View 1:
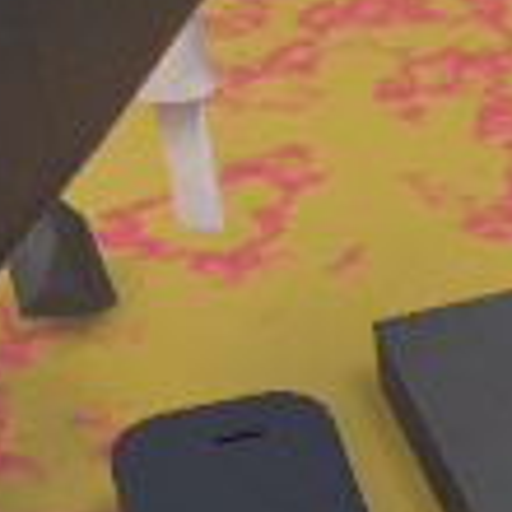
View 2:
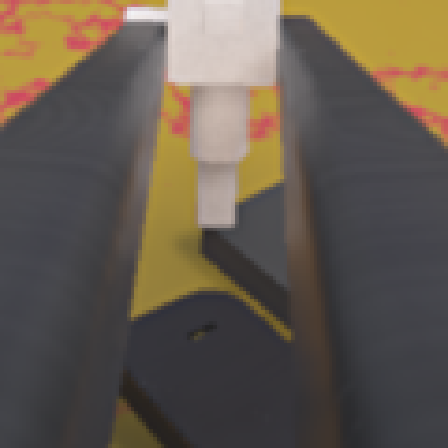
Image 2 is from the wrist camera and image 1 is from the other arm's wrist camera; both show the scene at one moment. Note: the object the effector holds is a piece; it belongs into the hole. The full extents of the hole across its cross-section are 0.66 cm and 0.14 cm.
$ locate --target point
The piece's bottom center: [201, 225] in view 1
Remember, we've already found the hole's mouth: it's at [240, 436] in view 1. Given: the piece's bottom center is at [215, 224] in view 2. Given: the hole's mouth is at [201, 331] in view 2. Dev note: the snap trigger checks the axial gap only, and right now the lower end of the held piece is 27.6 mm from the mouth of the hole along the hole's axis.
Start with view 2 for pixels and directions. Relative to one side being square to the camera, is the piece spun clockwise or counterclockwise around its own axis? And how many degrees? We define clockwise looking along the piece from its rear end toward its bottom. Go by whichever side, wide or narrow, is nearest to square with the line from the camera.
Hard to tell from this view: somewhere between 19.0° clockwise and 16.0° counterclockwise. A closer look or another angle would help.

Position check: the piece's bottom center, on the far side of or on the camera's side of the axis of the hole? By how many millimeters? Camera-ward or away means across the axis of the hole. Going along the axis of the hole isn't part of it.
far side, 0.9 mm

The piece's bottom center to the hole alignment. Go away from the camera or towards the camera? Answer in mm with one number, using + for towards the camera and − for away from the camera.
0.9

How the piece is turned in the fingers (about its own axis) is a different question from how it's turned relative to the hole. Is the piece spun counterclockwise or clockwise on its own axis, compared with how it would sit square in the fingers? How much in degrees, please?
Hard to tell from this view: probably between 21.0° clockwise and 8.0° counterclockwise. I'd look again from closer, or from another side.

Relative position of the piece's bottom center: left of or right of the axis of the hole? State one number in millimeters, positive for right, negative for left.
-0.8

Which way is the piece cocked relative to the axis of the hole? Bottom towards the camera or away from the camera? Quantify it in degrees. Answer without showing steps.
towards, 5.0°

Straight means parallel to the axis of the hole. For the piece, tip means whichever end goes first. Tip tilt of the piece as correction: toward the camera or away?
As correction, the tip should be tilted 5.0° away from the camera.

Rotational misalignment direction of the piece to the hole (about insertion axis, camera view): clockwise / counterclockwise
clockwise
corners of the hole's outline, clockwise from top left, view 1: [214, 439], [264, 428], [266, 434], [215, 445]
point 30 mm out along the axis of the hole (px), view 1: [198, 211]
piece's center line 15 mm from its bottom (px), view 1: [176, 92]
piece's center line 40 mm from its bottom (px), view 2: [223, 8]
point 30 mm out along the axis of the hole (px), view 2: [220, 218]
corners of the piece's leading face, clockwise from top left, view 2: [196, 221], [234, 222], [233, 226], [196, 225]
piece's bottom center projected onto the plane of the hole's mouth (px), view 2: [198, 326]
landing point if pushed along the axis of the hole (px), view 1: [239, 431]
